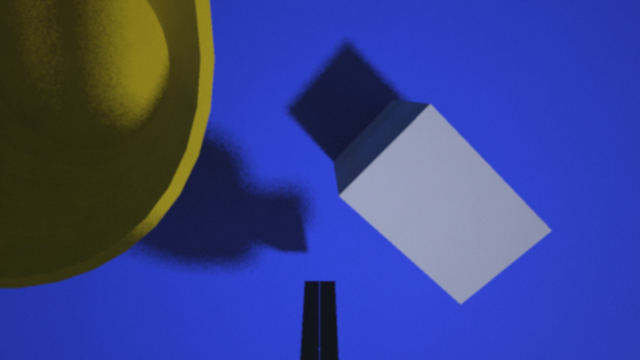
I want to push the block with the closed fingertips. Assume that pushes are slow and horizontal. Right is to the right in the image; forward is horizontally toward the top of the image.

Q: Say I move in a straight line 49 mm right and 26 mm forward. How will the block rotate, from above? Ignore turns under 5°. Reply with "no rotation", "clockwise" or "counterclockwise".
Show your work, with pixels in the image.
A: The push goes from [319, 293] to [441, 238].
In the image, it goes mostly right.
The center of mass is at [423, 190]. Projected to the push's height, it's at [426, 193].
The push's line passes below the center of mass.
Pushing right, below the center of mass, turns it counterclockwise.
Answer: counterclockwise

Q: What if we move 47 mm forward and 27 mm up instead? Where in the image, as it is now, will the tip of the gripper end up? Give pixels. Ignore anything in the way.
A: [319, 213]

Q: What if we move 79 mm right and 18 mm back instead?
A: [500, 329]
